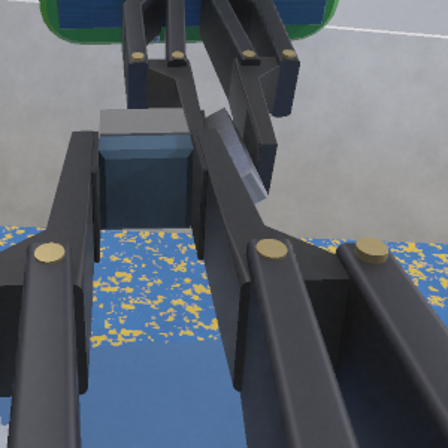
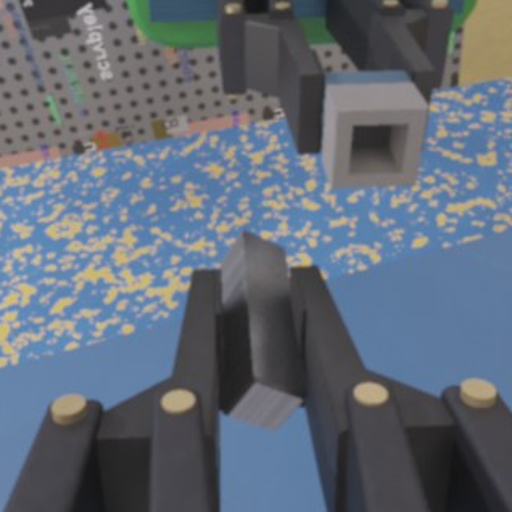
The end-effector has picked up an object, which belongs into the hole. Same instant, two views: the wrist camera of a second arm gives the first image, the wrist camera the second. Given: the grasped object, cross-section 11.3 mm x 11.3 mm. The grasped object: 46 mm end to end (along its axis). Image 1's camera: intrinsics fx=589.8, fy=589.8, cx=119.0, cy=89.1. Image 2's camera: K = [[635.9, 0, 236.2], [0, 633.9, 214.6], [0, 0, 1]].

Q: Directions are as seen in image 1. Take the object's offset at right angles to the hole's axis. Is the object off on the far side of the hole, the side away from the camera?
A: Yes
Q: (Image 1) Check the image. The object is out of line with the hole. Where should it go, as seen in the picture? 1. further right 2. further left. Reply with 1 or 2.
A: 2
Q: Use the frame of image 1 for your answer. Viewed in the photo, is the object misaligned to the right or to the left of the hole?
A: Right
